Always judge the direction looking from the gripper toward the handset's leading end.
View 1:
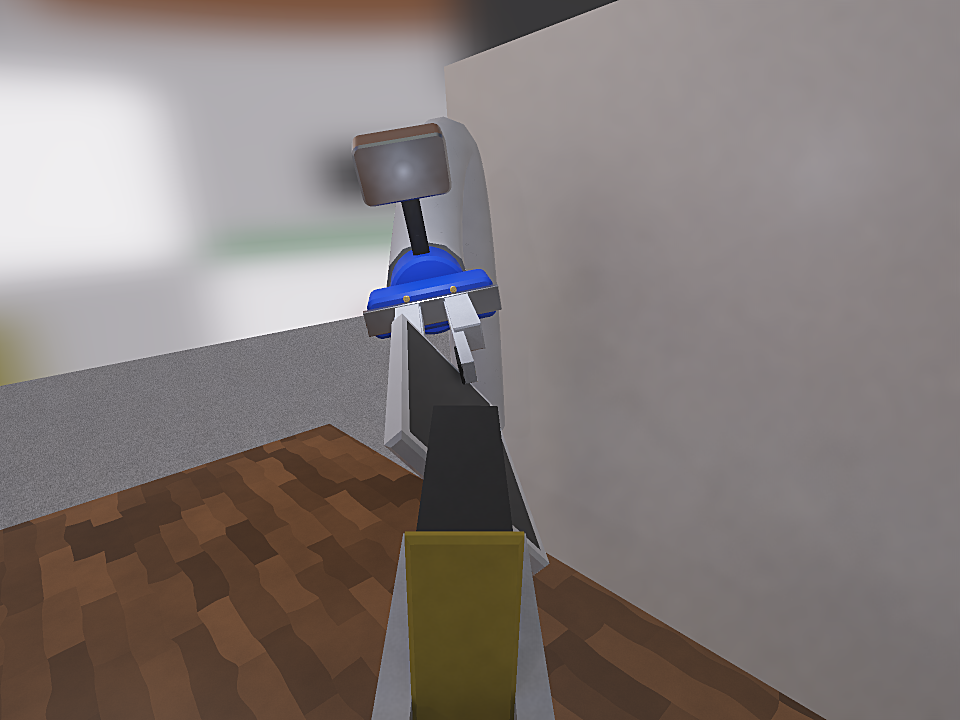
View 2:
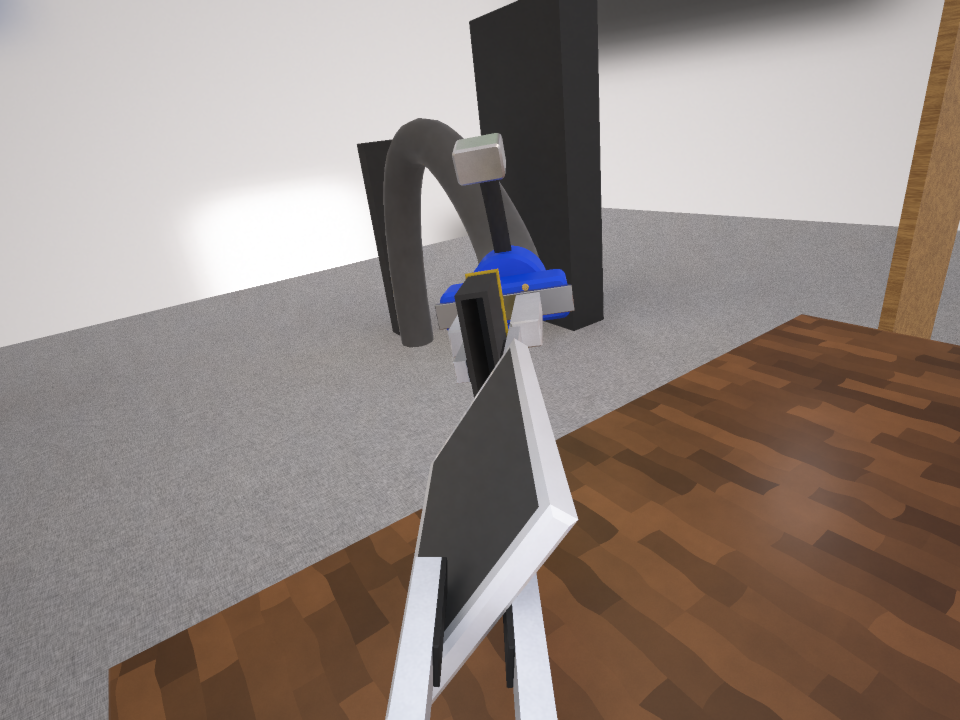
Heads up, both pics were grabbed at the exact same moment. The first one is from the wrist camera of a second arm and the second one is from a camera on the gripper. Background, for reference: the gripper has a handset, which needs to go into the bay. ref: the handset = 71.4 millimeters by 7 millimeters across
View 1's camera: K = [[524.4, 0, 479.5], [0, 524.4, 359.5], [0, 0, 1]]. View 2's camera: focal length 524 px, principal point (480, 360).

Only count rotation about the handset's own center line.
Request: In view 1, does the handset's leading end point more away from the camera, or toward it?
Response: Toward

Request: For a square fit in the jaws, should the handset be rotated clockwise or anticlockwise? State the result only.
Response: Anticlockwise
